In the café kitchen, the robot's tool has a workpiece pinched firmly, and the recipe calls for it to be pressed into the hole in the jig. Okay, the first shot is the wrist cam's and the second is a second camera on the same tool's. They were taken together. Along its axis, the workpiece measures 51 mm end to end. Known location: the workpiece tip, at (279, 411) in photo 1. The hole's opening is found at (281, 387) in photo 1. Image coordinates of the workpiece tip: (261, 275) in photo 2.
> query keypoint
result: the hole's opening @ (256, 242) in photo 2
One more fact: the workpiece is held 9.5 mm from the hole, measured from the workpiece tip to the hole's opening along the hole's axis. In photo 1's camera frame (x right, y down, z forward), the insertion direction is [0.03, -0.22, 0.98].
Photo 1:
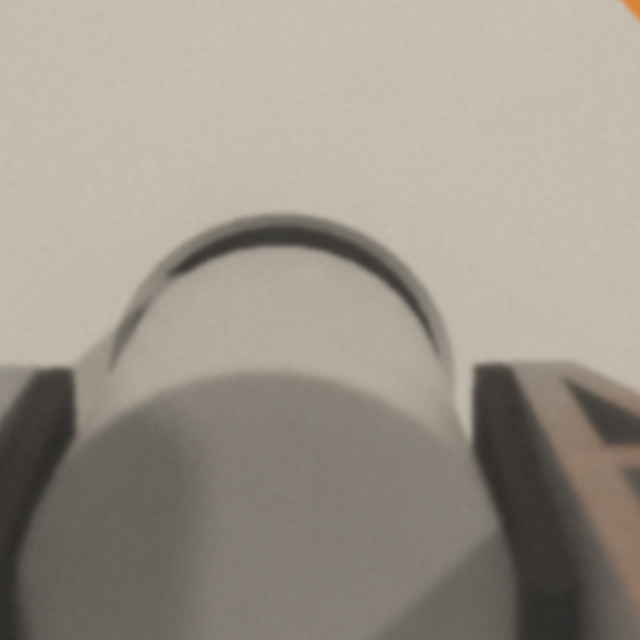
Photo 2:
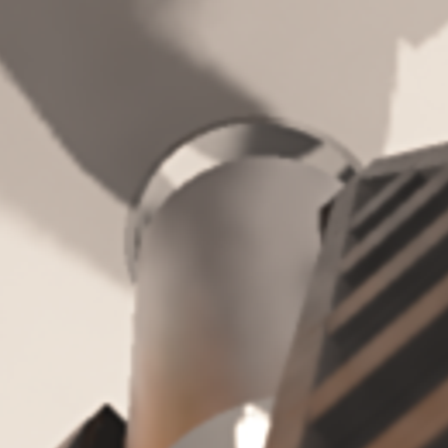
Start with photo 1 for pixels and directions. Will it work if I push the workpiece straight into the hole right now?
Yes. It's lined up and straight, so slide it straight in.
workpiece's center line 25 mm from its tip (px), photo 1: (273, 489)
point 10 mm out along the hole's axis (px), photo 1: (279, 411)
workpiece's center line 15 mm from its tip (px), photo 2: (270, 336)
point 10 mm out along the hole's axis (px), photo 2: (261, 277)
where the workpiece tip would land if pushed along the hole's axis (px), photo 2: (255, 242)
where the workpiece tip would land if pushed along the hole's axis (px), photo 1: (281, 387)
